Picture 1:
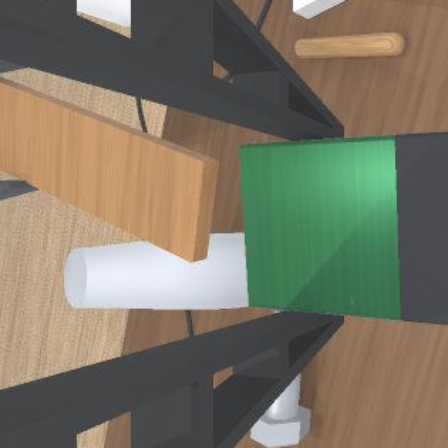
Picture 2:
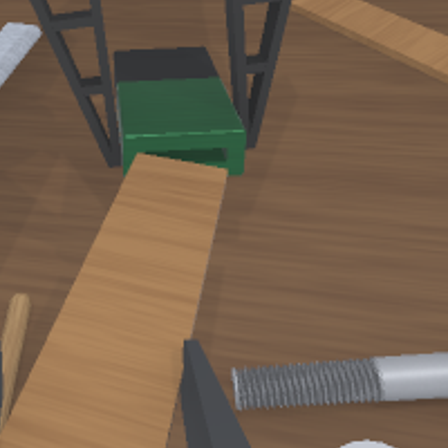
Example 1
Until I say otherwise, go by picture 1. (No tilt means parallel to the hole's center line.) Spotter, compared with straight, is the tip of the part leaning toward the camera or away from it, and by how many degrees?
Away from the camera, 1.6°
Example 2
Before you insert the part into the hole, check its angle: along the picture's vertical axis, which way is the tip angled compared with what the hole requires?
Down
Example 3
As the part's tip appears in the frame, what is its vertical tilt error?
Tip tilted down
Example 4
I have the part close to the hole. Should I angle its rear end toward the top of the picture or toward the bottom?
Bottom
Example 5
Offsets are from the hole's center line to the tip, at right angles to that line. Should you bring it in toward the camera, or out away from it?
Out away from it
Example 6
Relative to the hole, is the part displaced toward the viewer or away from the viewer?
Toward the viewer
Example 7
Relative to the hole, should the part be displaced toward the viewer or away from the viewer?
Away from the viewer
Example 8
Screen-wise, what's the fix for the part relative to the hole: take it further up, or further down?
Take it further down on the screen.
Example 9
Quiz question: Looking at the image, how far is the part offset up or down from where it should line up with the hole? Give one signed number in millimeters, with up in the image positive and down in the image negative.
+2.6 mm
